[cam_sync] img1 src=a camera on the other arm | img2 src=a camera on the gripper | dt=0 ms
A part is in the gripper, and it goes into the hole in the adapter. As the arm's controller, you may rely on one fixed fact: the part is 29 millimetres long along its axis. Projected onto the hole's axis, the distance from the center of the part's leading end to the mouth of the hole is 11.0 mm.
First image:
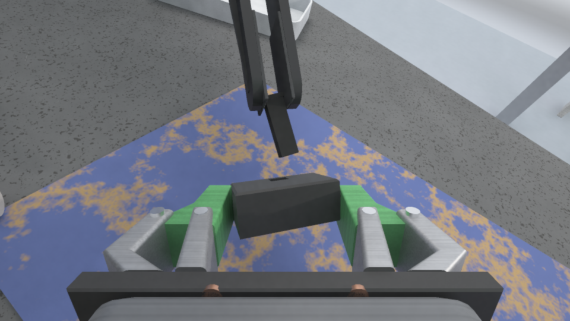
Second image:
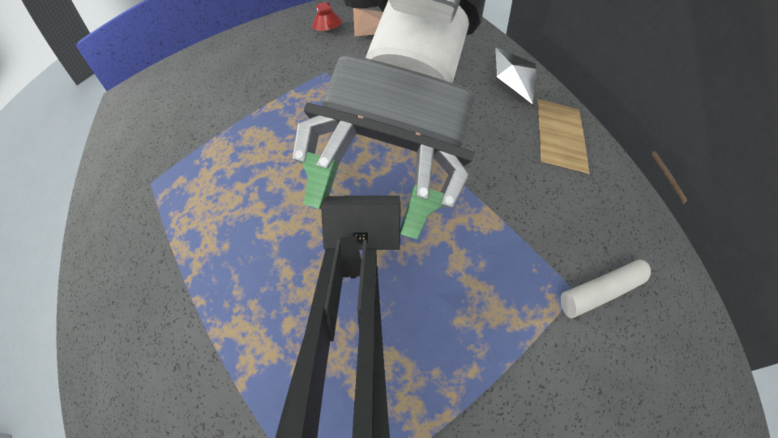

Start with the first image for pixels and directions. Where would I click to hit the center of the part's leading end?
(288, 155)
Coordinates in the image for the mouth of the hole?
(278, 179)
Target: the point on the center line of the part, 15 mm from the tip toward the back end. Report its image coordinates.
(279, 124)
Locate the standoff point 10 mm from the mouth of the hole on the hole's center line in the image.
(276, 158)
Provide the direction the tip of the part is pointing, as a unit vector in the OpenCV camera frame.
[0.28, 0.96, 0.05]
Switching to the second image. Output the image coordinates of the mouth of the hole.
(360, 238)
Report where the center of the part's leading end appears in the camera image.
(348, 242)
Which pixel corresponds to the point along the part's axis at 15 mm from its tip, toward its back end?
(350, 255)
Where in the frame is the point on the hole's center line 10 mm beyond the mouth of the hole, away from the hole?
(358, 244)
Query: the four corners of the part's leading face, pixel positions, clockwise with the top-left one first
(340, 237), (356, 235), (356, 246), (340, 248)
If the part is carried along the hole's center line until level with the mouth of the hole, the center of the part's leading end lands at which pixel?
(350, 234)
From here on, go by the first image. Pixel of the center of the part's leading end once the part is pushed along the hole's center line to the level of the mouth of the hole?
(290, 178)
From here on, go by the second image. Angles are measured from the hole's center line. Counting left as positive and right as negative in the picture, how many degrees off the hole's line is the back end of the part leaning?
-11°
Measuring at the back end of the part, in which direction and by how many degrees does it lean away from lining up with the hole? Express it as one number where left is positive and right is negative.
-11°
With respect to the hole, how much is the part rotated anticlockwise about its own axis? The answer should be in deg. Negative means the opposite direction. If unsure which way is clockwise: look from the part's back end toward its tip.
0
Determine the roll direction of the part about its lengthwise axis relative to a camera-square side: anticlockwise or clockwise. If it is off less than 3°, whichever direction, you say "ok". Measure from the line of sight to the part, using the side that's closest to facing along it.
Clockwise
